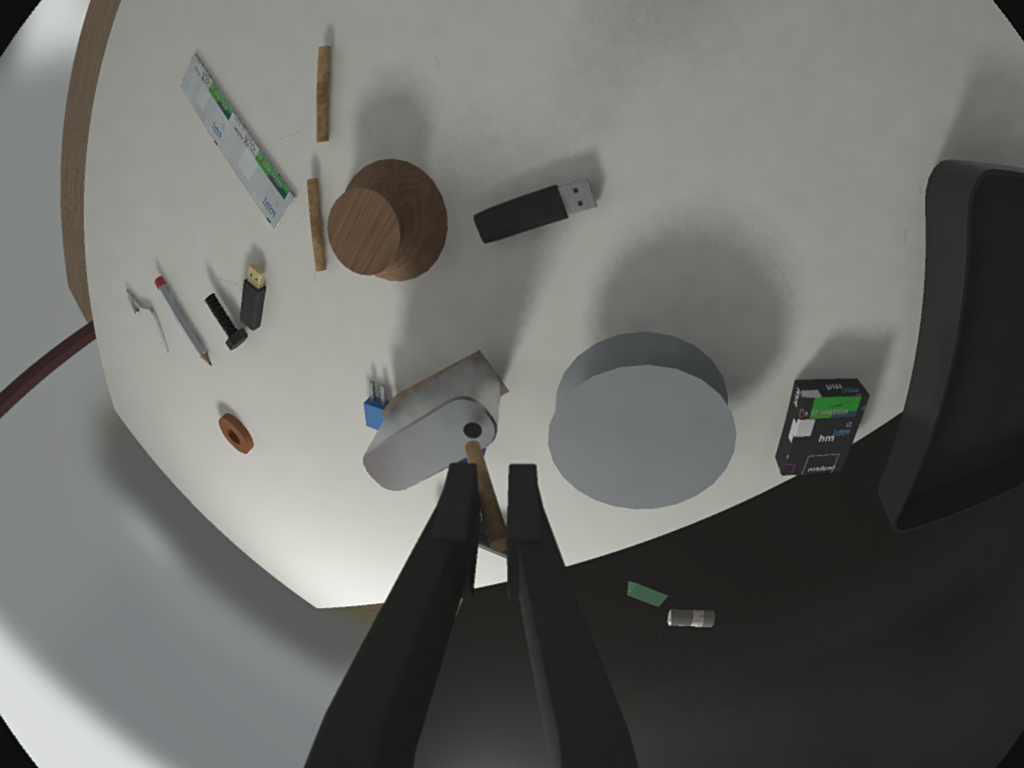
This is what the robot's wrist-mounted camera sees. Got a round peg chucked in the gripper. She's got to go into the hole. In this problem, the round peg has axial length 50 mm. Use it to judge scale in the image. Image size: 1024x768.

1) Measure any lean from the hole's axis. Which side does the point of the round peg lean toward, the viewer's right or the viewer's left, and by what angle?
The viewer's left, 15°

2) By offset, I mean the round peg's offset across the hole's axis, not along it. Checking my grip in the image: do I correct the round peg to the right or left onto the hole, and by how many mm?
Left, 1.1 mm

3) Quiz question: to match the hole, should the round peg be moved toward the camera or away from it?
Toward it
